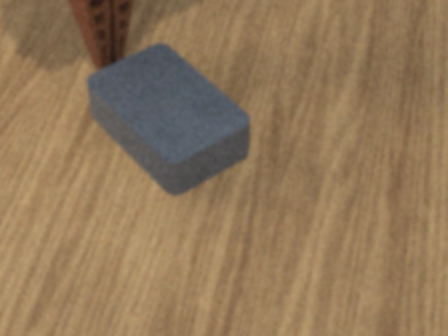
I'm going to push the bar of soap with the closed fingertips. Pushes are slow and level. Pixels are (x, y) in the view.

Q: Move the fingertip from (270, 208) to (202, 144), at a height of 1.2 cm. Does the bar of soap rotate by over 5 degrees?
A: No.
